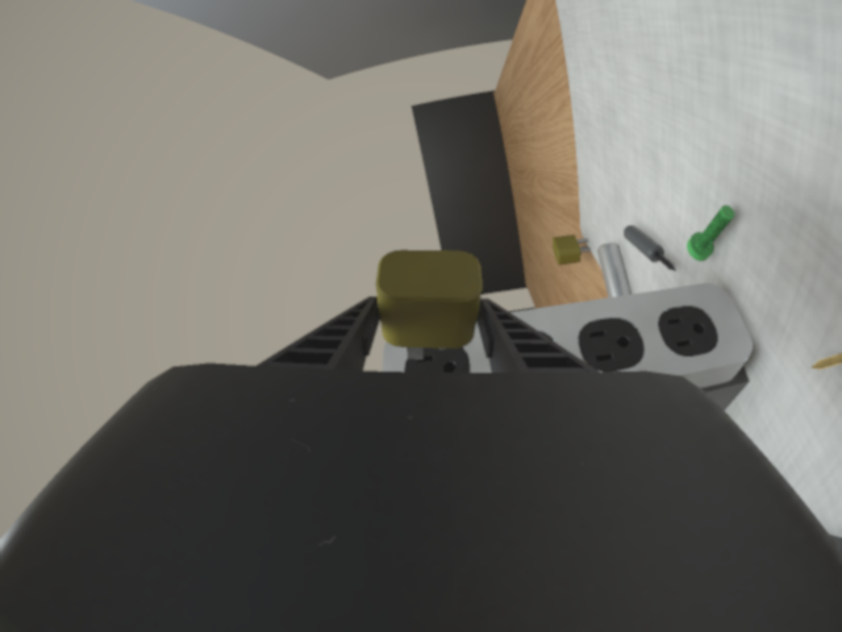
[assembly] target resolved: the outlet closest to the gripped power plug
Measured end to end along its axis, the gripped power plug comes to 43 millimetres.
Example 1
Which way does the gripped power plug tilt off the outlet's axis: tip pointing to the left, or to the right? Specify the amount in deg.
13° left

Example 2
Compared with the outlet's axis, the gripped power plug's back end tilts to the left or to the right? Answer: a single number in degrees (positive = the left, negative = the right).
-13

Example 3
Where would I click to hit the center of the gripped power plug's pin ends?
(427, 345)

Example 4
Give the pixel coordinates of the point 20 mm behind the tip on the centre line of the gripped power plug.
(428, 315)

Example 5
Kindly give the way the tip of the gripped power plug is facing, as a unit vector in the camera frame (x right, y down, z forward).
[0.00, 0.62, 0.79]

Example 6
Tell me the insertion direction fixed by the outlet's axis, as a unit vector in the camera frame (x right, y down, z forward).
[0.23, 0.60, 0.77]

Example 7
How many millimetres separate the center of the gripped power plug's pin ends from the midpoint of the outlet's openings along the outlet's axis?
20 mm

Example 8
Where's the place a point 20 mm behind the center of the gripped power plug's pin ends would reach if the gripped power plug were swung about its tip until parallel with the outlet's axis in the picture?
(416, 316)

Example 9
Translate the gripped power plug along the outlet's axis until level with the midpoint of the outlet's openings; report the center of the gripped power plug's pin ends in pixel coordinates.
(437, 368)

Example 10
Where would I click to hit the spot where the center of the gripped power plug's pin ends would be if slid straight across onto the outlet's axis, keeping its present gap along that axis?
(427, 345)
